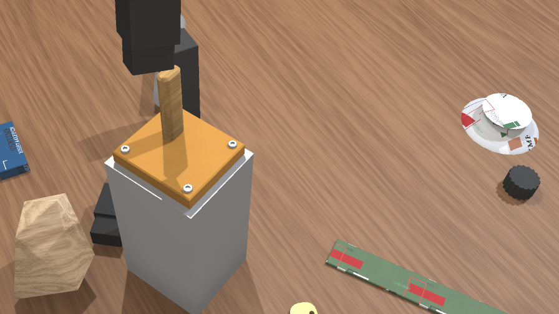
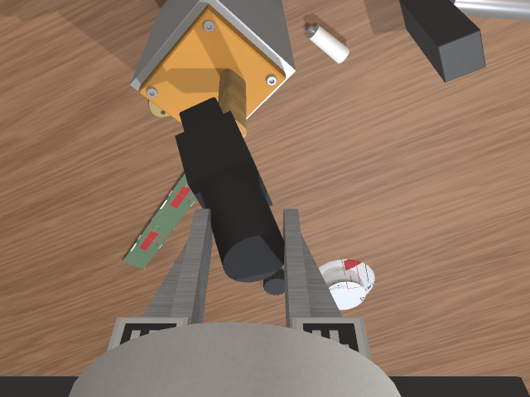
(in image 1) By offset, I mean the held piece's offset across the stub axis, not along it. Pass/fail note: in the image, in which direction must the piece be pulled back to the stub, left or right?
Right
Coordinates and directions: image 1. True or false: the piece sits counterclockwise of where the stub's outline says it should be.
False.
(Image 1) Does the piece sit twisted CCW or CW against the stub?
It sits twisted 27.8° CW.
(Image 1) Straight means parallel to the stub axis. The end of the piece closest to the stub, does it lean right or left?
It leans left.
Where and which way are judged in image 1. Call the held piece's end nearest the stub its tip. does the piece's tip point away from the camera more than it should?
no
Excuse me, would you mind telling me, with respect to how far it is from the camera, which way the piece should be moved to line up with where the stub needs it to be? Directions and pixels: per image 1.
Farther from the camera
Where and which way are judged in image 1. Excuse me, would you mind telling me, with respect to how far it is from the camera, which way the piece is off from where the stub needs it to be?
Too near the camera
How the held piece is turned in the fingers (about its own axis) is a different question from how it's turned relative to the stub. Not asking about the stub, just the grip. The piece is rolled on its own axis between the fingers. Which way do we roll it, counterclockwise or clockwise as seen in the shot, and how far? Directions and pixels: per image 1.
Clockwise, 18.3°
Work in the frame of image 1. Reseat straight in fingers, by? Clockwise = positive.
+18.3°
